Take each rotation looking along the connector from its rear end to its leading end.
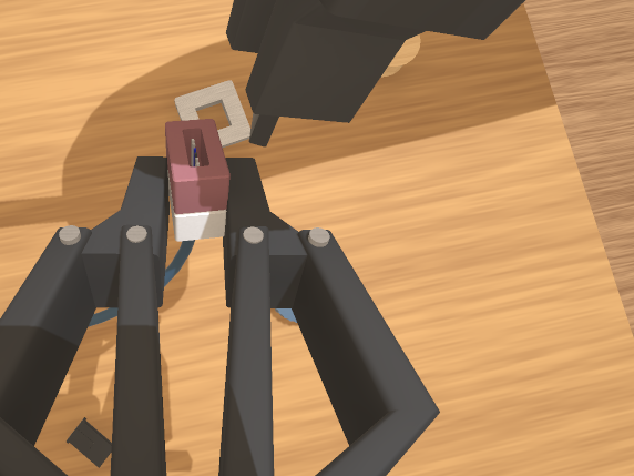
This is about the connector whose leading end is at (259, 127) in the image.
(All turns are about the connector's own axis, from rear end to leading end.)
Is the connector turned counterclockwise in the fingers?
no
